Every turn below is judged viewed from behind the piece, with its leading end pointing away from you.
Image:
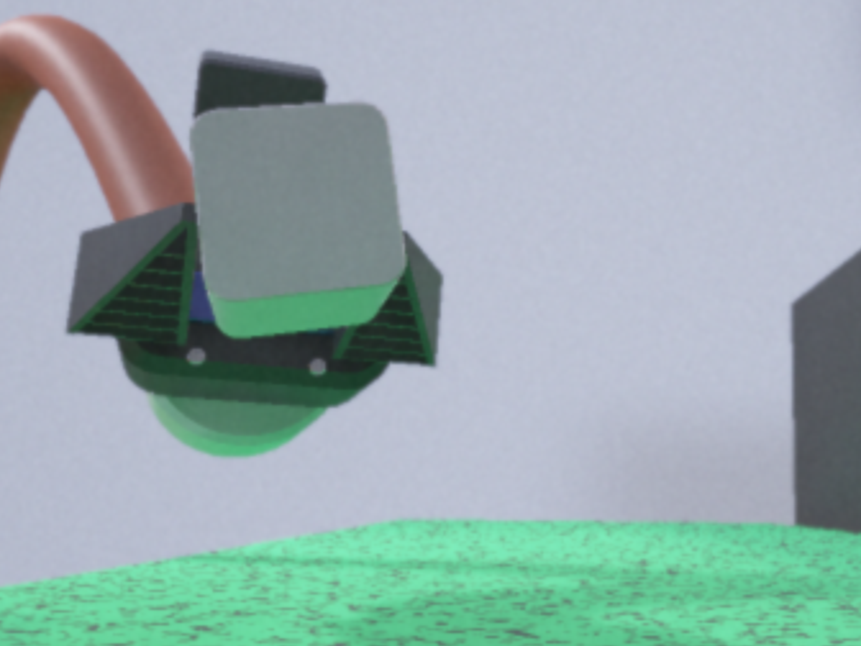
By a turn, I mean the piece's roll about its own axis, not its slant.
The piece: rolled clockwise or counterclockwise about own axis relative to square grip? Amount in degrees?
Clockwise, 12.3°
